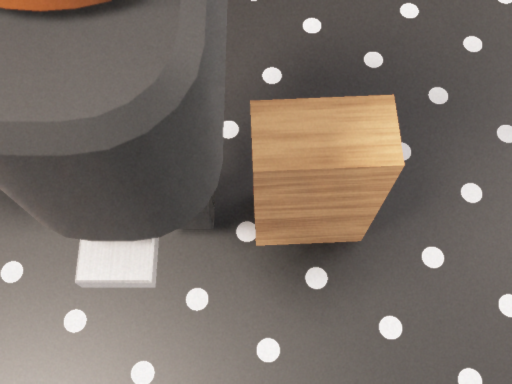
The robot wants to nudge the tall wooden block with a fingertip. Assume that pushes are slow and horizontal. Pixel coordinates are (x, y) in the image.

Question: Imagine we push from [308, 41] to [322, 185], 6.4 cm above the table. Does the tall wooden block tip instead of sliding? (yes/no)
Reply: yes
